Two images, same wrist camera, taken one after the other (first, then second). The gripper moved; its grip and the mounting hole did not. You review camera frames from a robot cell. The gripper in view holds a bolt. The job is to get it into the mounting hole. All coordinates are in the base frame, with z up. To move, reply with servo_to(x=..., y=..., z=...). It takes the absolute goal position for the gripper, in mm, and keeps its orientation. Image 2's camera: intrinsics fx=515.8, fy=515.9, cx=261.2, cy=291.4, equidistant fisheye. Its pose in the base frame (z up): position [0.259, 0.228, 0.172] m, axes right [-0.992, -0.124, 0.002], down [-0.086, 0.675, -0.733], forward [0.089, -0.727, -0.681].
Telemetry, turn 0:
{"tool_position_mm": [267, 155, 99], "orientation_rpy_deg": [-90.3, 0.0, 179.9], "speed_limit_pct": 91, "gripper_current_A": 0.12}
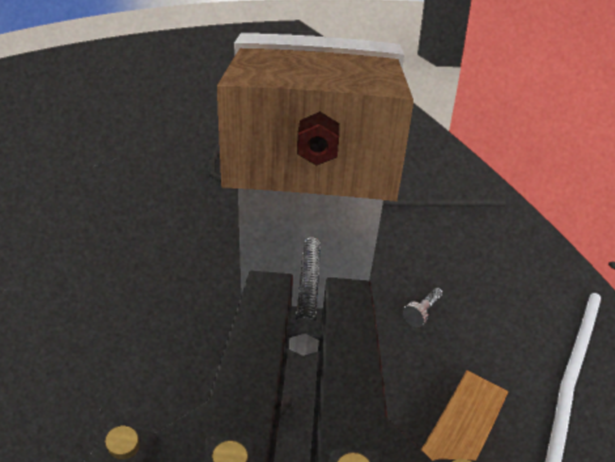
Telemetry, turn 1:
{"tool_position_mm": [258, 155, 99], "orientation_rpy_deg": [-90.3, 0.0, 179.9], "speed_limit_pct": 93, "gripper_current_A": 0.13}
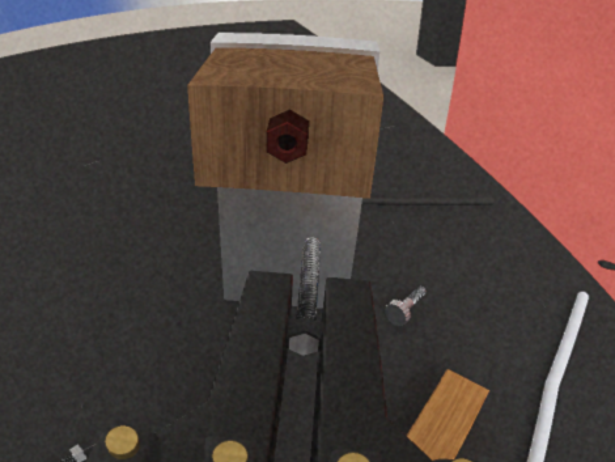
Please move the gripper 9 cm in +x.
servo_to(x=348, y=155, z=99)
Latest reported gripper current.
0.13 A
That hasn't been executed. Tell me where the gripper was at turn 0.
[267, 155, 99]
